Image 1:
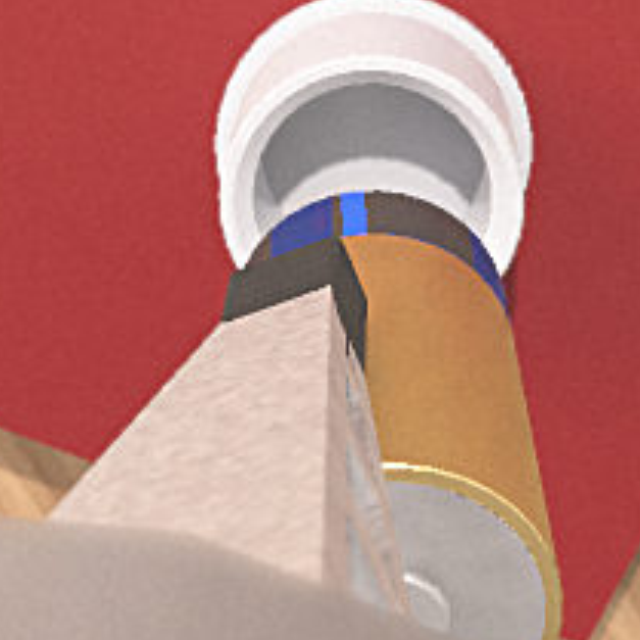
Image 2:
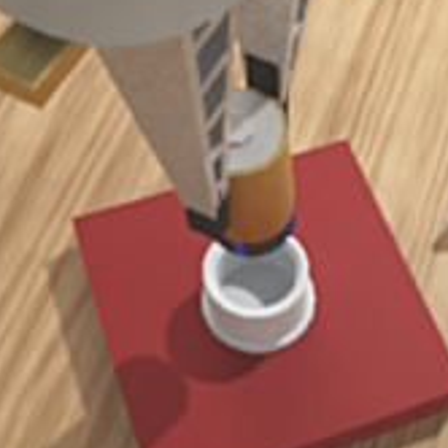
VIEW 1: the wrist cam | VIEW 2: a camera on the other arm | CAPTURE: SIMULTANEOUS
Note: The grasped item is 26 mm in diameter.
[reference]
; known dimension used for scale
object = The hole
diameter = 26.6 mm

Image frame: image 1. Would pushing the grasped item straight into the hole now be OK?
Not yet. Tilt the grasped item's tail end 2 degrees left and 5 degrees toward the camera, pivoting on its leading end. Then slide it straight in.

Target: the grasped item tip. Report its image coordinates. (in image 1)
(370, 313)

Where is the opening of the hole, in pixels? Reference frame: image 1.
(372, 205)

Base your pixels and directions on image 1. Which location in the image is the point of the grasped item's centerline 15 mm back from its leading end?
(374, 389)

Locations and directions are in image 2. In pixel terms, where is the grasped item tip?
(251, 217)

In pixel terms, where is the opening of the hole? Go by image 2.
(255, 269)

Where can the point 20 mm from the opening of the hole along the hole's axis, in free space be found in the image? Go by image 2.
(253, 238)

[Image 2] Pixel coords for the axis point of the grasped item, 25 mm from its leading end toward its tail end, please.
(244, 177)

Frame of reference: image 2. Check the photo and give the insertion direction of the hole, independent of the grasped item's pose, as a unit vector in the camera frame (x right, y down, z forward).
[-0.08, 0.64, 0.76]

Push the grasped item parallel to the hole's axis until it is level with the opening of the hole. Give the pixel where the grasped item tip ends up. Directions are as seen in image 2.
(255, 270)

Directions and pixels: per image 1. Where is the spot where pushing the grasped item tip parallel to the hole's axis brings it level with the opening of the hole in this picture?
(373, 204)
